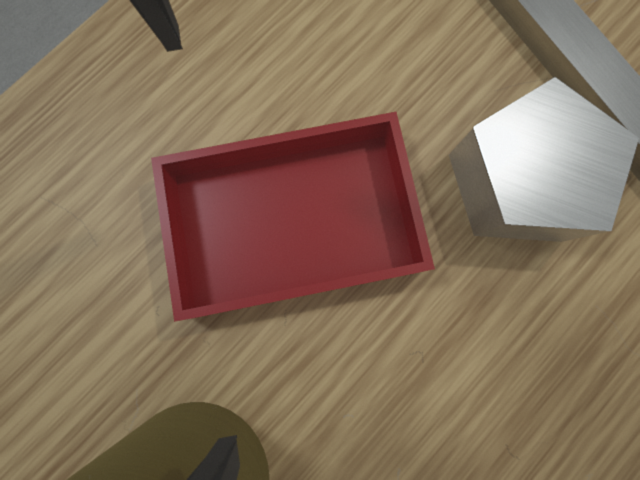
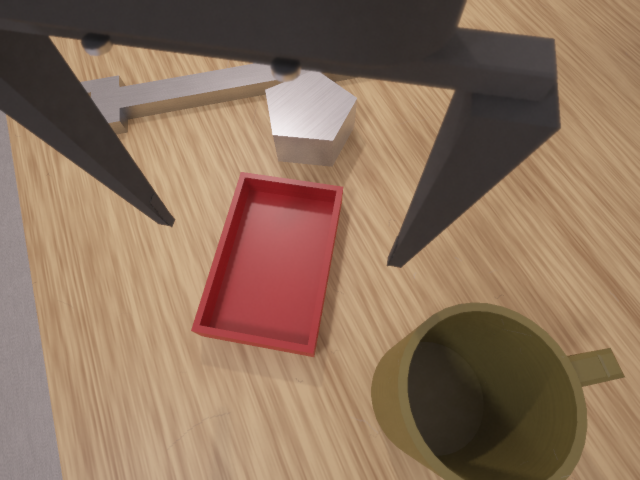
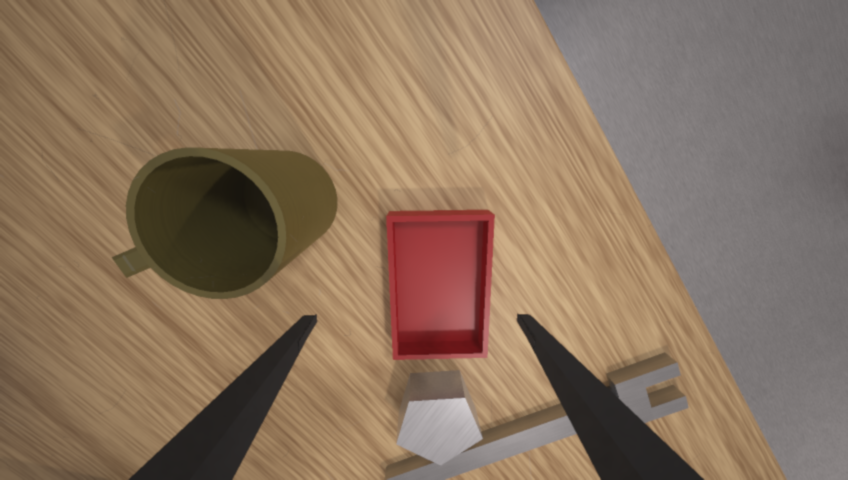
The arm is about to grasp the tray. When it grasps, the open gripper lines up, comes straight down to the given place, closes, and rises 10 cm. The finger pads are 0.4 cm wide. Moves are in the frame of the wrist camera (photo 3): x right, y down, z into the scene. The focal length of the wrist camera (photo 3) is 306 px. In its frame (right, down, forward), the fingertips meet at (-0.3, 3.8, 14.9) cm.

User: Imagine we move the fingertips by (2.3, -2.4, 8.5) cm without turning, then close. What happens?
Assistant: It's held firmly, and lifts cleanly.

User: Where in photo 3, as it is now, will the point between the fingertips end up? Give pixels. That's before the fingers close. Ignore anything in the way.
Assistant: (450, 257)

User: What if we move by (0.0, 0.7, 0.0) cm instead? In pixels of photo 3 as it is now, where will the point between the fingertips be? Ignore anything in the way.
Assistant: (418, 331)

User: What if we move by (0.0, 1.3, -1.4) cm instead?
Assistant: (416, 355)

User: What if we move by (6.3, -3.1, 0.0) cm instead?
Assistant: (547, 254)

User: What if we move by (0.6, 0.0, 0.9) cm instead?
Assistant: (430, 313)

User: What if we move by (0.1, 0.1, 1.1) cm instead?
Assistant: (419, 314)

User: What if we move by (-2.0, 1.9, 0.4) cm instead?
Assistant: (377, 353)

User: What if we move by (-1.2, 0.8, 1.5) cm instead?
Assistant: (395, 324)

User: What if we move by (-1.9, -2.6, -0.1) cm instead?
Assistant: (378, 265)
